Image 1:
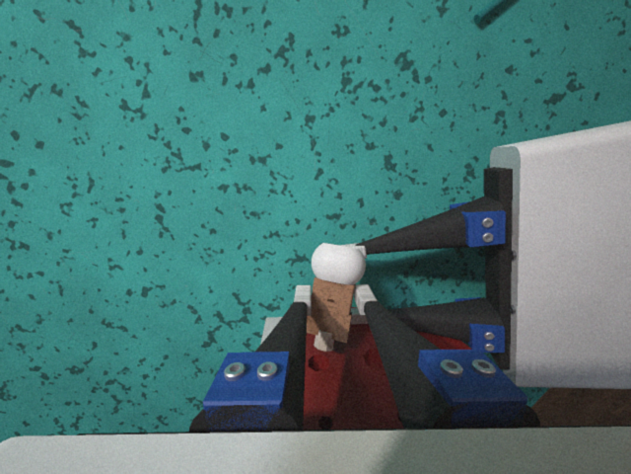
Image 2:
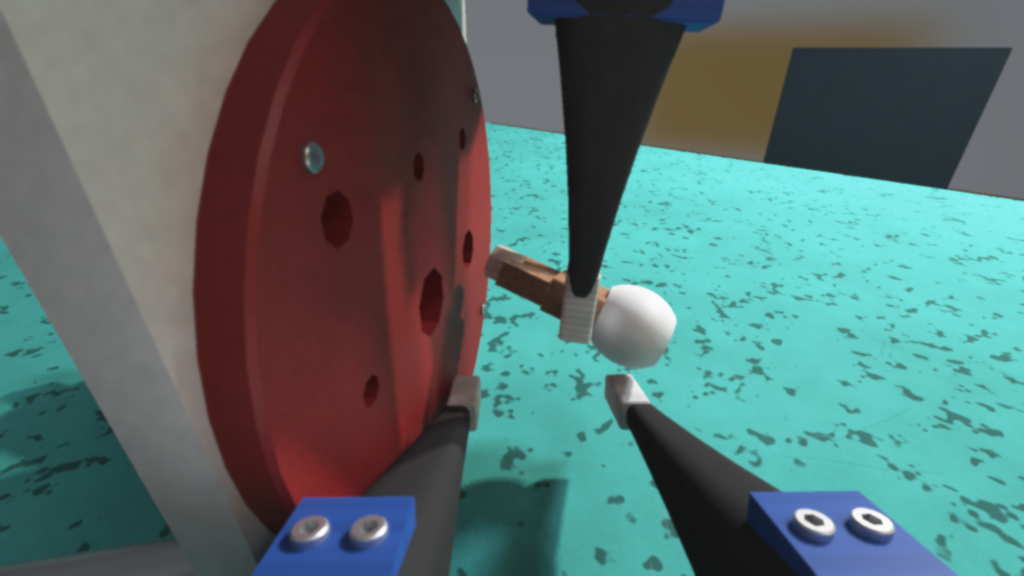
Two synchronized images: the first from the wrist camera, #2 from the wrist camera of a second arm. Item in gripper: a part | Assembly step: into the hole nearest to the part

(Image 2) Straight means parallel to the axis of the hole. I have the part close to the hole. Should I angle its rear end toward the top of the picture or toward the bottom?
Top
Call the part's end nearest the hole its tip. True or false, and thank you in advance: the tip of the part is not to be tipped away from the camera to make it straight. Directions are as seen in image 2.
True
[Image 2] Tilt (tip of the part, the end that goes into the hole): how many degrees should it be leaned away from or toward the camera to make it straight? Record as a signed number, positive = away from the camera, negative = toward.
-4°
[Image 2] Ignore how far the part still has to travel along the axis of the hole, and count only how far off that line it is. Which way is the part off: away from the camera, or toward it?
toward
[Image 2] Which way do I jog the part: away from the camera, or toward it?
away
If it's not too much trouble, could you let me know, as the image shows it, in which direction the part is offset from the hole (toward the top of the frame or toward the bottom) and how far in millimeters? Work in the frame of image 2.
Toward the bottom of the frame, 2.8 mm
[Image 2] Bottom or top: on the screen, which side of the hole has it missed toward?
bottom
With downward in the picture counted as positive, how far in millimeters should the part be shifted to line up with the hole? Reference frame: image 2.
-2.8 mm
